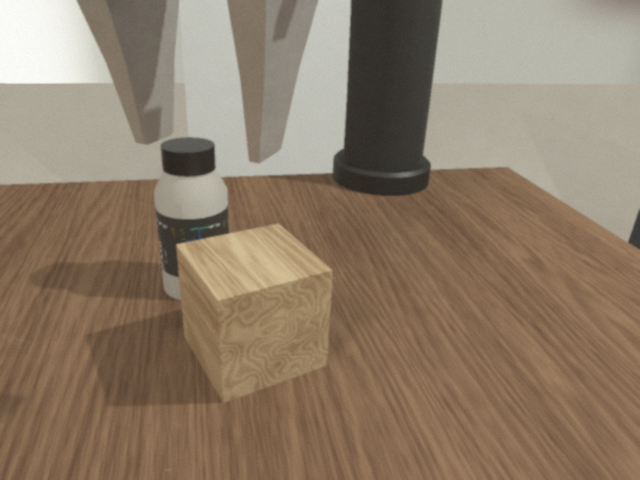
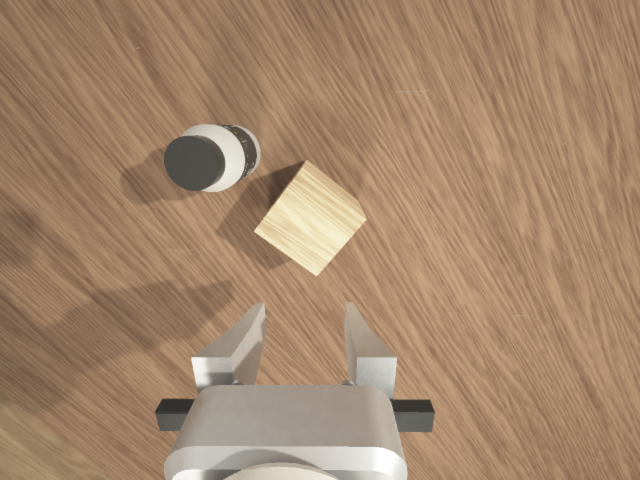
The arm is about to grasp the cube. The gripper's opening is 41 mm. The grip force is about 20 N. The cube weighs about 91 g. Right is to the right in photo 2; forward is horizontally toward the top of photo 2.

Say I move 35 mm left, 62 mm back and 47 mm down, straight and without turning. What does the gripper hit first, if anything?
Nothing
